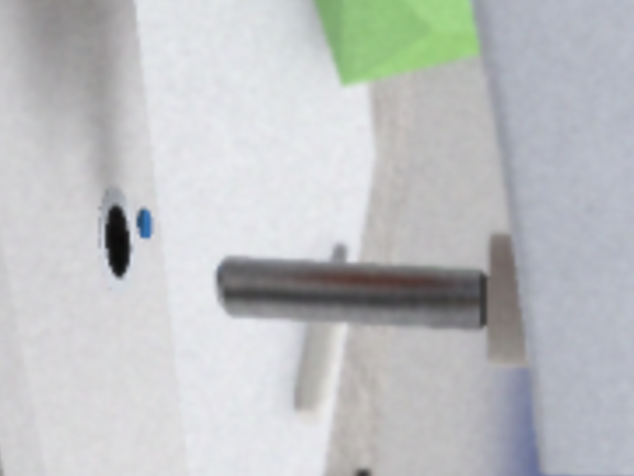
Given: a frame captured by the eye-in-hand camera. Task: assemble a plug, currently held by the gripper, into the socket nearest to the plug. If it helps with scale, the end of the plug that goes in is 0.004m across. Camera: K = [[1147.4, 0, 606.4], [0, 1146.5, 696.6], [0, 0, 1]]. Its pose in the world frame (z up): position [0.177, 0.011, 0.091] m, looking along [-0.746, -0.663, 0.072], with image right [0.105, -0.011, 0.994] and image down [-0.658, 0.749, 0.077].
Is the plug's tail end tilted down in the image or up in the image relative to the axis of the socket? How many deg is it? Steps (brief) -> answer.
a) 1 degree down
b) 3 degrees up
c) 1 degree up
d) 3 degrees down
Tip at [220, 286]
10 mm back along its center line: [371, 294]
If it were straight, that would be at [371, 301]
The difference has a component of 7.3 px up in the image
At about 15.54 px/mm, that's 7.3 / 15.54 = 0.5 mm
Its tail end leans asin(0.5 / 10) = 3° that way, so its tip points down in the image
Answer: b

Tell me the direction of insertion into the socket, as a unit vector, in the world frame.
[0.00, 0.00, -1.00]

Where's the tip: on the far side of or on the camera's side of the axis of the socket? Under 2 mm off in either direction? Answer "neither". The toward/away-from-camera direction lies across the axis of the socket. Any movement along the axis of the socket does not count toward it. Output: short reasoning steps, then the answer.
Tip at [220, 286], socket at [117, 241]
Gap along the axis ≈ 7.1 mm
Pushed straight in, it lands at [112, 275]
Its miss has a component of 5.9 px towards the camera
Scale that way ≈ 5.44 px/mm
Offset = 5.9 / 5.44 = 1.1 mm
Answer: neither

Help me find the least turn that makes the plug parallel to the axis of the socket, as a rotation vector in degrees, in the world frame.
[-2, -2, 0]

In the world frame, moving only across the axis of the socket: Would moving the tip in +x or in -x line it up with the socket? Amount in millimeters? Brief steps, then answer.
Move down in the image ≈ -2.2 mm, along [-0.87, 0.50, 0.00]
Move away from the camera ≈ 1.1 mm, along [-0.50, -0.87, 0.00]
x: -2.2 × -0.87 + 1.1 × -0.5 = 1.4 mm
Answer: 1.4 mm +x
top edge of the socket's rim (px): [116, 204]
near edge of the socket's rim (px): [104, 240]
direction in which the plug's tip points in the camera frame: [-1.00, -0.03, -0.07]
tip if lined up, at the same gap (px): [224, 253]
